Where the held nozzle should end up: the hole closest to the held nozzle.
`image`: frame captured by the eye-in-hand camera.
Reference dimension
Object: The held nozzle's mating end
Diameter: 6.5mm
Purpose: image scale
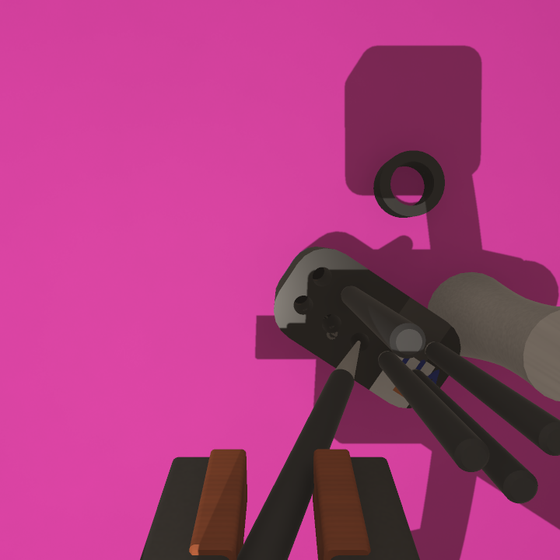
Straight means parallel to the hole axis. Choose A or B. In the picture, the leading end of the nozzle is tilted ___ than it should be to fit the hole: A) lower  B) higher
B
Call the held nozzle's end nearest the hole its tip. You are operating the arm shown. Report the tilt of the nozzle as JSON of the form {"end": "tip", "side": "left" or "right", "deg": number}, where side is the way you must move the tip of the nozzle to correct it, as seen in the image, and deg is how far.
{"end": "tip", "side": "left", "deg": 19}
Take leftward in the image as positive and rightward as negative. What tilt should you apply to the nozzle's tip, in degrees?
19°
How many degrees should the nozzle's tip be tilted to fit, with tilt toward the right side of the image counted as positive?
-19°
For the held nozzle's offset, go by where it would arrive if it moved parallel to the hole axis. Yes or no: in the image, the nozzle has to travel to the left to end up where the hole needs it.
No
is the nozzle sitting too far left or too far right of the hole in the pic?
too far left
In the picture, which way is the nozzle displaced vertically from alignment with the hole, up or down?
Up
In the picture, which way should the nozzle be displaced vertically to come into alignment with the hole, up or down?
Down
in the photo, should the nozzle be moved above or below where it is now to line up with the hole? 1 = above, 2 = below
2
